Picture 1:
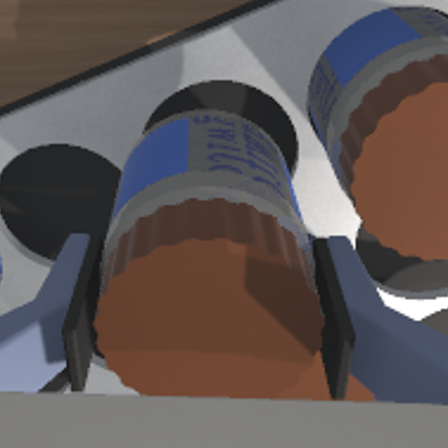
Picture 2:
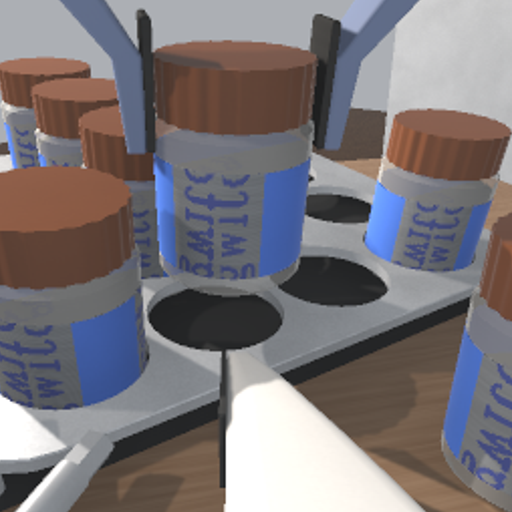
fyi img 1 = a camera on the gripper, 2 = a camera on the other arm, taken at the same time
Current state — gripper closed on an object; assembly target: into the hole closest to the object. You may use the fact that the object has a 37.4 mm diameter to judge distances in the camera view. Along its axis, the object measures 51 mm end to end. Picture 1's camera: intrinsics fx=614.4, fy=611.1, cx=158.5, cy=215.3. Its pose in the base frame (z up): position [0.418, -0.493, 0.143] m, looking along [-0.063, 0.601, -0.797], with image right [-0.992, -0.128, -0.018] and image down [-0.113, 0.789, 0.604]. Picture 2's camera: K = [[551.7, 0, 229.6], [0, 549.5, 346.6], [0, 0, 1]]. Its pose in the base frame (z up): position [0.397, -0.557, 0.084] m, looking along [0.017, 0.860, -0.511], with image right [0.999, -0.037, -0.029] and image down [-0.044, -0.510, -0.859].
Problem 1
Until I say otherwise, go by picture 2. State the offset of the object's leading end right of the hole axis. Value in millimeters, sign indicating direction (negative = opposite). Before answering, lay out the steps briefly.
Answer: Leading end at (229, 263), hole at (215, 309)
Gap along the axis ≈ 14.7 mm
Pushed straight in, it lands at (227, 308)
Its miss has a component of 11.6 px right
Scale that way ≈ 3.49 px/mm
Offset = 11.6 / 3.49 = 3.3 mm
Answer: 3.3

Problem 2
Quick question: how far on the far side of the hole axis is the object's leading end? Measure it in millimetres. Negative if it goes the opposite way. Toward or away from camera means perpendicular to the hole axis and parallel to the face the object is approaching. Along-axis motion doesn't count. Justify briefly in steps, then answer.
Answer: Picture 2: leading end at (229, 263), hole at (215, 309)
Picture 1: leading end at (203, 184), hole at (218, 157)
Let g be the gap along the axis, d the offset away from picture 2's camera, and s the offset to the right in picture 2
s ≈ 3.3 mm
In picture 2 it looks 12.7 mm out along the axis: 0.84 g + 0.54 d - 0.01 s = 12.7
In picture 1 it looks 6.1 mm out along the axis: 0.42 g + 0.88 d - 0.23 s = 6.1
Solving: g = 14.6 mm, d = 0.8 mm
Answer: 0.8

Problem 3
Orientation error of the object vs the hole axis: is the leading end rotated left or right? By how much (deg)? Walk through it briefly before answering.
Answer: Leading end at (229, 263)
50 mm back along its center line: (234, 59)
If it were straight, that would be at (239, 59)
The difference has a component of 4.2 px left
At about 4.61 px/mm, that's 4.2 / 4.61 = 0.9 mm
Its back end leans asin(0.9 / 50) = 1° that way, so its leading end points right
Answer: Right, 1°
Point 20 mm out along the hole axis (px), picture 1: (219, 195)
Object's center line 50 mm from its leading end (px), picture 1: (207, 329)
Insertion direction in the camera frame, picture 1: [0.07, -0.50, 0.86]
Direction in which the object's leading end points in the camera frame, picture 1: [0.05, -0.50, 0.86]
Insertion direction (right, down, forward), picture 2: [-0.04, 0.80, 0.60]
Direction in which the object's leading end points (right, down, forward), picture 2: [-0.02, 0.80, 0.61]
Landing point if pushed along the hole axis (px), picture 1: (204, 157)

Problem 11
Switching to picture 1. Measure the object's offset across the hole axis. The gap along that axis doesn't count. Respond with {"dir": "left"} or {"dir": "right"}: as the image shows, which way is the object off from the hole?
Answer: {"dir": "left"}
